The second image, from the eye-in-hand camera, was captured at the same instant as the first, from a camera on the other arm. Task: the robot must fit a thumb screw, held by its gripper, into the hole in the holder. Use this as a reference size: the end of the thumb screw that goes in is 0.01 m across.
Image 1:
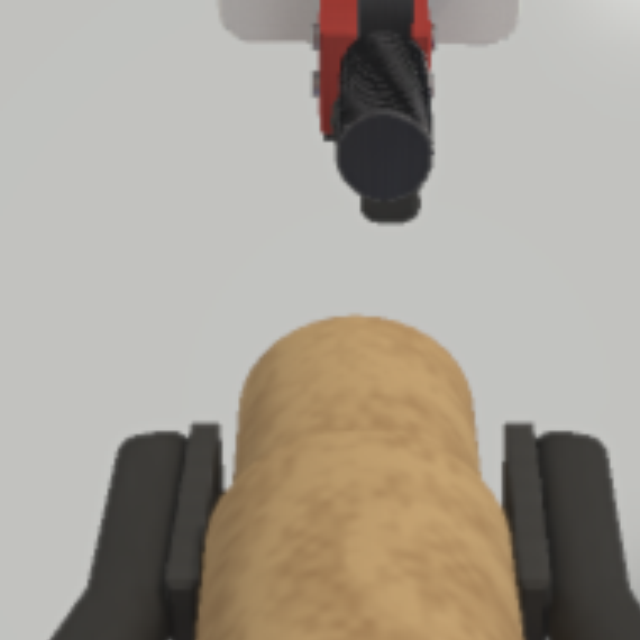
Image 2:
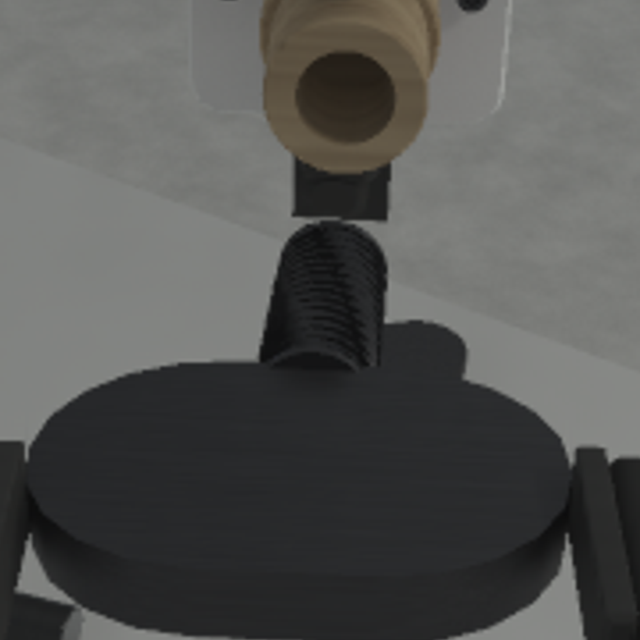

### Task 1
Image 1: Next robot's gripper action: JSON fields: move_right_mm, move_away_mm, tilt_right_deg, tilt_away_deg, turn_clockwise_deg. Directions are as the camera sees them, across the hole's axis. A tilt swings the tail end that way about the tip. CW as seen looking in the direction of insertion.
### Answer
{"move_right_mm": -3.1, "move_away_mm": 0.0, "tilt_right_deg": -1, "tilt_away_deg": -2, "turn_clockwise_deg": 0}
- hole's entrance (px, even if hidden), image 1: (356, 413)
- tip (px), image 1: (384, 157)
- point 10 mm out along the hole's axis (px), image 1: (355, 345)
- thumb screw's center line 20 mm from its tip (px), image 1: (384, 81)
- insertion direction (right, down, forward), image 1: [0.03, 0.56, -0.83]
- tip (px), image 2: (333, 267)
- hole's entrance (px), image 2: (345, 98)
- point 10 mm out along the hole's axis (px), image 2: (342, 137)
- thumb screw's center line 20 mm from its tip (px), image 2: (316, 382)
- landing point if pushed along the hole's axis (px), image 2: (346, 71)
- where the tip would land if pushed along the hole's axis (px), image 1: (396, 412)
